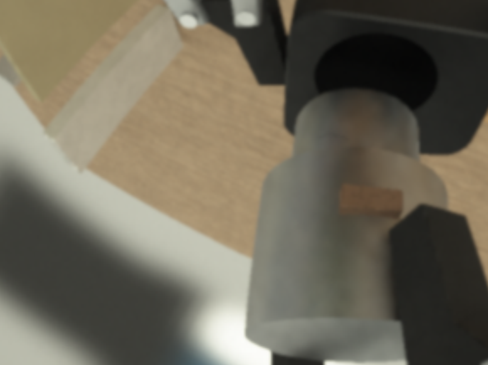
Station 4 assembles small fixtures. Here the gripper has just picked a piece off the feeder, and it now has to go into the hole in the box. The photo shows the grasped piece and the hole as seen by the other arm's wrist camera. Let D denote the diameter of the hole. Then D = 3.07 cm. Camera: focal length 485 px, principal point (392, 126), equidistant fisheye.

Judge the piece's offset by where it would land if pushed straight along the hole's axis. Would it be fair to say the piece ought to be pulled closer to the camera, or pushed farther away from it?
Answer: pulled
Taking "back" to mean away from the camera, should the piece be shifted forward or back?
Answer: forward
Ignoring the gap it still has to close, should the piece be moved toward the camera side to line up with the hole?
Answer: Yes
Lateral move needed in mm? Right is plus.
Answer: 4.6 mm
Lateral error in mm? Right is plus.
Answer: -4.6 mm
